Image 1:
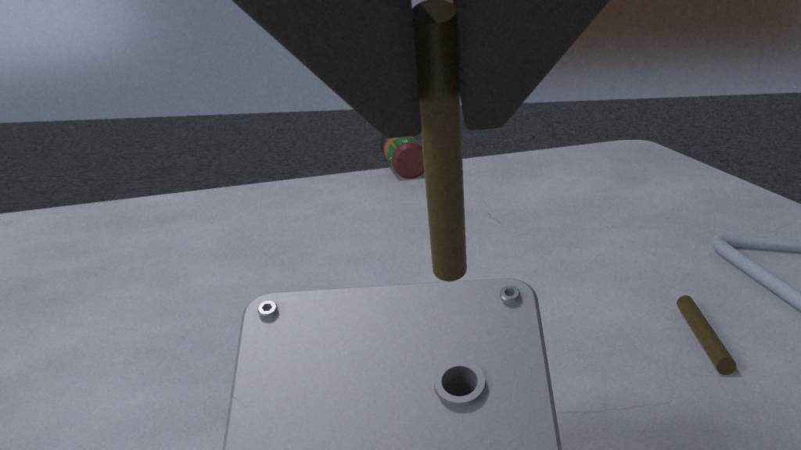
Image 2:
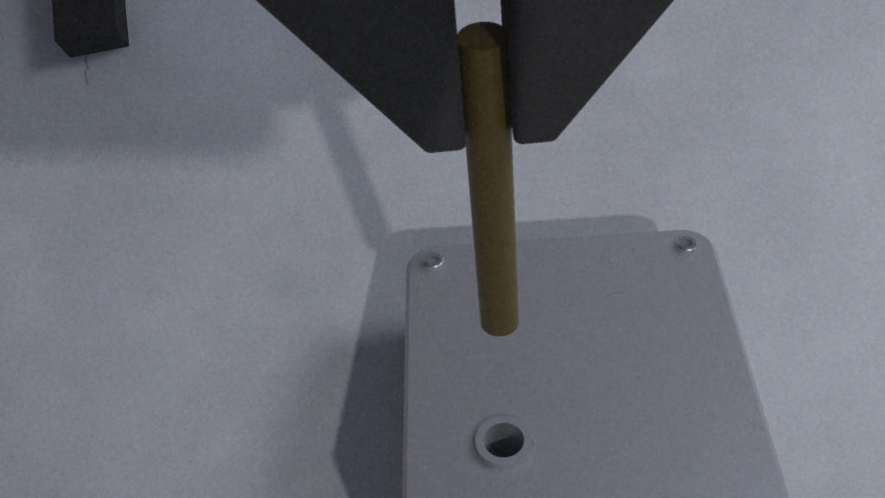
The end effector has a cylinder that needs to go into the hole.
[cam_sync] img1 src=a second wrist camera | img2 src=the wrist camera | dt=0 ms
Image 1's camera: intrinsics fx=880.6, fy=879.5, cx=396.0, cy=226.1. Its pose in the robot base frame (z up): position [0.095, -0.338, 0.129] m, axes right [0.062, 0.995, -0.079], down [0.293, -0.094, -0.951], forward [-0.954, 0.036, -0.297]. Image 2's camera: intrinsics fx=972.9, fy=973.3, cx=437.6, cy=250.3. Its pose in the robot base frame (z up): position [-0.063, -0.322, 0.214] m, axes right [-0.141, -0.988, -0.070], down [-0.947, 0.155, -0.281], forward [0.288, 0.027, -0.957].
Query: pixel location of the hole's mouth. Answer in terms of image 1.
(459, 380)
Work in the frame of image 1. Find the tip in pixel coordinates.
(449, 268)
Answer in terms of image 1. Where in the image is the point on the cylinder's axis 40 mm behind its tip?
(436, 56)
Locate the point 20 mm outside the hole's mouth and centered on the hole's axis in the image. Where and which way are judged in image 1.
(455, 311)
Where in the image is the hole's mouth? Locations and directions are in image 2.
(503, 439)
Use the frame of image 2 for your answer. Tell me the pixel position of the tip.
(499, 321)
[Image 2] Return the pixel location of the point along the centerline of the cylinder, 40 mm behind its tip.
(485, 86)
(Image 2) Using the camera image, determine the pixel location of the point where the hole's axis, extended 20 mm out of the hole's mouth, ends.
(498, 363)
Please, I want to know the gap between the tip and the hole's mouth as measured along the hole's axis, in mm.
30 mm
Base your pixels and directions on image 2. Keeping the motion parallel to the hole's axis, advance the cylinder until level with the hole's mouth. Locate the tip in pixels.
(507, 442)
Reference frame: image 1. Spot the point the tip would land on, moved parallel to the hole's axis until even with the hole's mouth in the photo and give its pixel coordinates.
(456, 378)
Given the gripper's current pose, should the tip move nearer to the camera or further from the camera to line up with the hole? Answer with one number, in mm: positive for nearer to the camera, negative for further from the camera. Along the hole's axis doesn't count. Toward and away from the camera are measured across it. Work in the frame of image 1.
1
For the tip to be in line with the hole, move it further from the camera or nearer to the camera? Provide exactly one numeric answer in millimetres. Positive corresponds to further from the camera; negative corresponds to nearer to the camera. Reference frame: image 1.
-1
